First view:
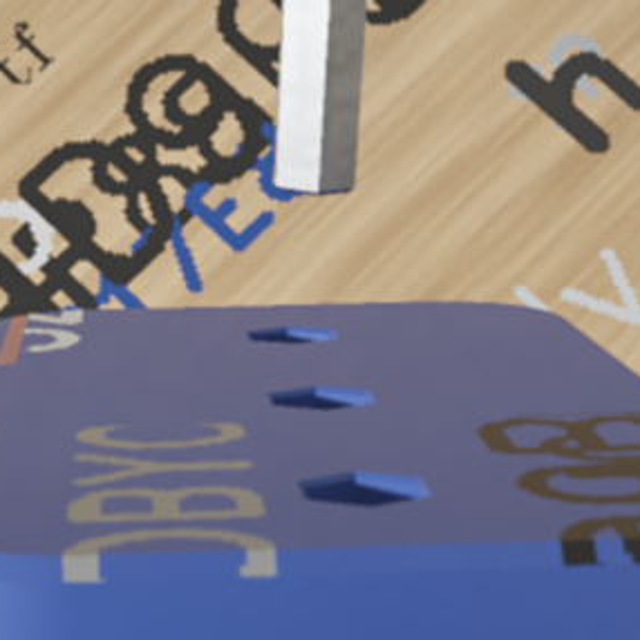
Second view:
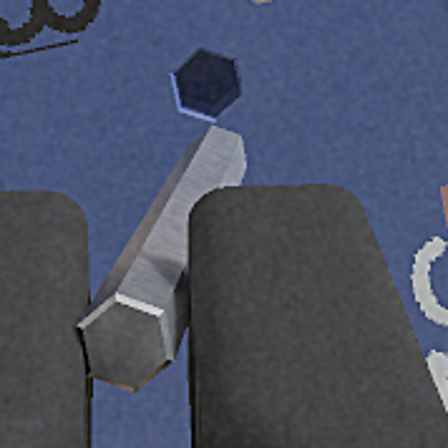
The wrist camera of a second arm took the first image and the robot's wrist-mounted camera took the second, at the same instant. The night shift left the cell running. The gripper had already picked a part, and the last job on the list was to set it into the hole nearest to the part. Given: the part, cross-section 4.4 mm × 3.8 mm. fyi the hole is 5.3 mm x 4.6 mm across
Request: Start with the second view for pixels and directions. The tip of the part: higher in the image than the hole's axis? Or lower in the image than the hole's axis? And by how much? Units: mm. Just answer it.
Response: 3 mm lower
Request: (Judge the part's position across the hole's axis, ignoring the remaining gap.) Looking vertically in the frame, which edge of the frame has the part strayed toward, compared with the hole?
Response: The bottom edge
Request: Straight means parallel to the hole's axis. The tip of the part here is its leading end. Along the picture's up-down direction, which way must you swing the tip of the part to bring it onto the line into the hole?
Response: Upward
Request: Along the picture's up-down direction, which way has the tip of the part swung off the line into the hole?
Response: Downward
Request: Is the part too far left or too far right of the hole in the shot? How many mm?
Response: Right, 1 mm
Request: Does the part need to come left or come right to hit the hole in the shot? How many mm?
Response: Left, 1 mm
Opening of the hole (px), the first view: [320, 398]
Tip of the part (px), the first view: [313, 187]
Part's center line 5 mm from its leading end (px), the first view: [319, 83]
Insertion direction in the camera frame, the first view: [0.02, 0.95, 0.30]
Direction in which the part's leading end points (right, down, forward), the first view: [-0.05, 0.91, 0.40]
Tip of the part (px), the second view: [217, 155]
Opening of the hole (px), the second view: [207, 85]
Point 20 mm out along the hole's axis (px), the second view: [210, 142]
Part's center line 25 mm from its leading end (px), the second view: [192, 206]
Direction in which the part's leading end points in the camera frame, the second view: [0.14, -0.22, 0.97]
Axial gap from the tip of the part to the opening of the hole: 10 mm
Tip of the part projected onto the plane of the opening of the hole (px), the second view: [215, 126]
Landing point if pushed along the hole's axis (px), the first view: [315, 385]
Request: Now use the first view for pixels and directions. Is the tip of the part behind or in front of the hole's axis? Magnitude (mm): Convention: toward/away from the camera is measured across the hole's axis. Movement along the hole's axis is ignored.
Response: 3 mm behind
